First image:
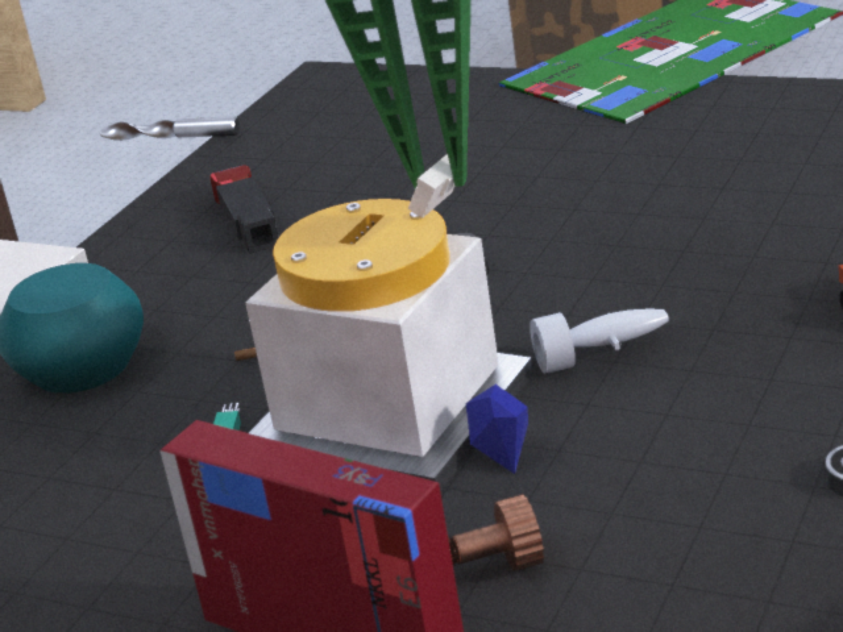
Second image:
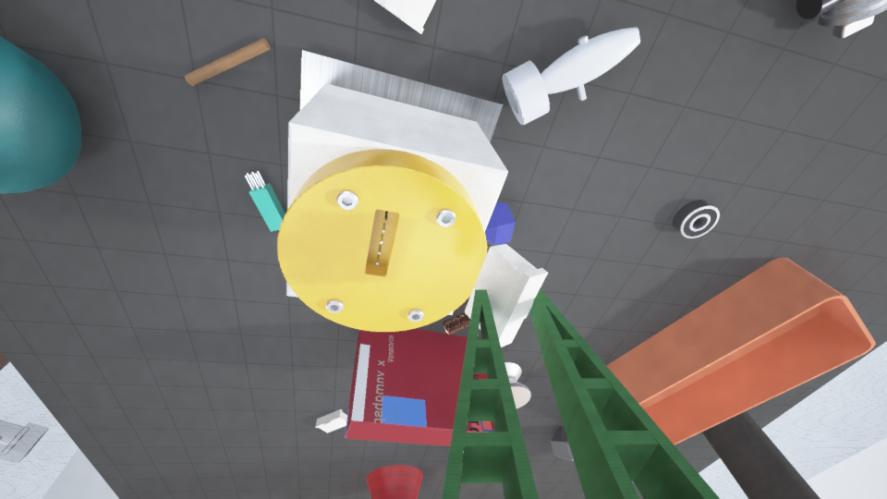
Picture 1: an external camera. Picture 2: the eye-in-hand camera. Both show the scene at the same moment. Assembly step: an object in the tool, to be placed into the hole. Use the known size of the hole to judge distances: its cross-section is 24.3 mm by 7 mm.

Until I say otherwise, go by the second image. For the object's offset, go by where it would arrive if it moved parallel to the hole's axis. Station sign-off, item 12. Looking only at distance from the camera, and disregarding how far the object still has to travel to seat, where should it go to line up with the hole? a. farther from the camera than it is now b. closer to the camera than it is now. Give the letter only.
b
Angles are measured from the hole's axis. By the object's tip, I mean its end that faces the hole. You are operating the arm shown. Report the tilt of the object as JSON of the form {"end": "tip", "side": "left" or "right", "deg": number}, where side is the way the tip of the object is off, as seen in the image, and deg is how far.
{"end": "tip", "side": "left", "deg": 28}
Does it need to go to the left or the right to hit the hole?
left
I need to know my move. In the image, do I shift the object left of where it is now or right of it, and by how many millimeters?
Left of it, 29.0 mm
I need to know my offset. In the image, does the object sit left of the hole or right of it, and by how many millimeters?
Right of it, 29.0 mm
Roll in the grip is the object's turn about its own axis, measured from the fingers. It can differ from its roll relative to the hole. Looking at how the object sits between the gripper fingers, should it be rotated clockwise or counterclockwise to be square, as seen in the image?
Counterclockwise
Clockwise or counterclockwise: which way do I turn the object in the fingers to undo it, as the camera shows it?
counterclockwise
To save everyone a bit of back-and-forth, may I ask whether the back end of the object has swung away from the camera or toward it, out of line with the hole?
Away
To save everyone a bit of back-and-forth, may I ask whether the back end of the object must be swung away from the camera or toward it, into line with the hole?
Toward
